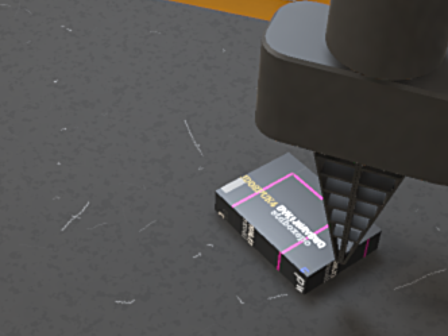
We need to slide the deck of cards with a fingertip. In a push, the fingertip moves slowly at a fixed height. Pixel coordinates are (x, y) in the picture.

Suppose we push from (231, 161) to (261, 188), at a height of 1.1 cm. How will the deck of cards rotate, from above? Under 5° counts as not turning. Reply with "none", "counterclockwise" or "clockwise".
none
